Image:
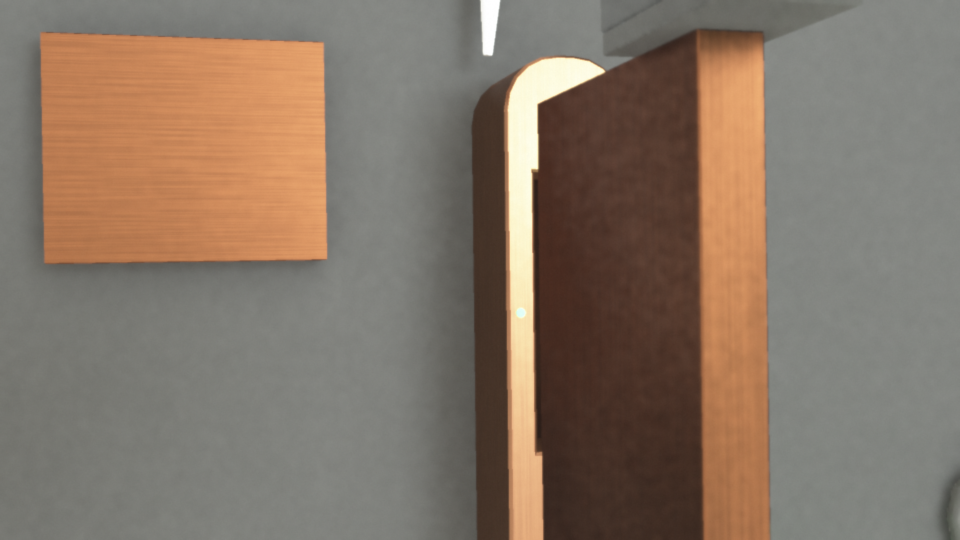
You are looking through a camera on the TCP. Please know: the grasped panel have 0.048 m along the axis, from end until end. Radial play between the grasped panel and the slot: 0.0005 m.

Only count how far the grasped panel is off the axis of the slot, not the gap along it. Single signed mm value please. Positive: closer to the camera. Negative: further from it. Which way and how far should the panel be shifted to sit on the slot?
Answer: -27
